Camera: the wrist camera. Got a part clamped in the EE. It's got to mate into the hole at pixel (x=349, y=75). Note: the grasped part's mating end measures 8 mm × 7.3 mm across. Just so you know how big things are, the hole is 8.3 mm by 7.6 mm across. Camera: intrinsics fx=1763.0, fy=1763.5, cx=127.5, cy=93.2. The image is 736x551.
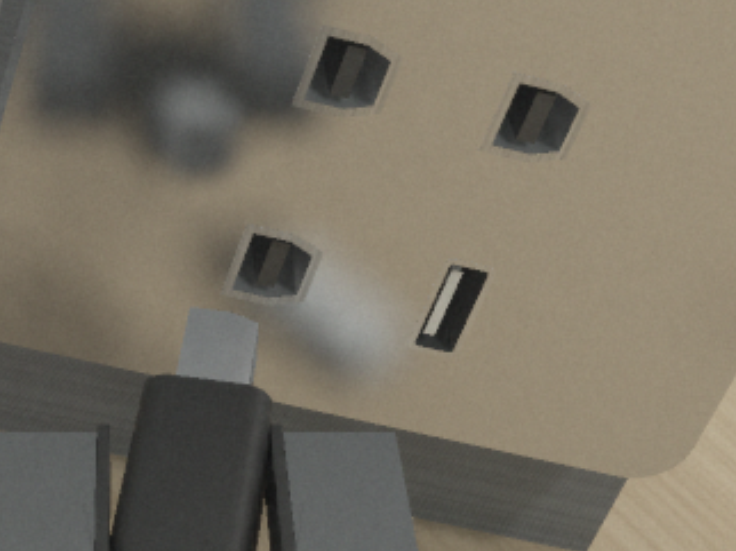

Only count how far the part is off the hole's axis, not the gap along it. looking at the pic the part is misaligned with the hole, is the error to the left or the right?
to the left

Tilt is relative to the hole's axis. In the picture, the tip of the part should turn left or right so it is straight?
left

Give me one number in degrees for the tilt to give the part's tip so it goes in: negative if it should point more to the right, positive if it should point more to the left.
+12°

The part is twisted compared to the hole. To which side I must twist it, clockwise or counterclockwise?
Clockwise

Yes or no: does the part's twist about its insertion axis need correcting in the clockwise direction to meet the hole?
Yes

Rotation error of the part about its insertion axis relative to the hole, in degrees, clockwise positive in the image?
-16

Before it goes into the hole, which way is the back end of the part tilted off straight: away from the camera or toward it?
The back end is tilted 9° away from the camera.

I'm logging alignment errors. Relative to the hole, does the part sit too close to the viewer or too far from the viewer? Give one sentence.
It sits too far from the viewer.

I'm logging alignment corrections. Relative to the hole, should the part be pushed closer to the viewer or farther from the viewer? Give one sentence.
It should be pushed closer to the viewer.

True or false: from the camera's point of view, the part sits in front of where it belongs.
False
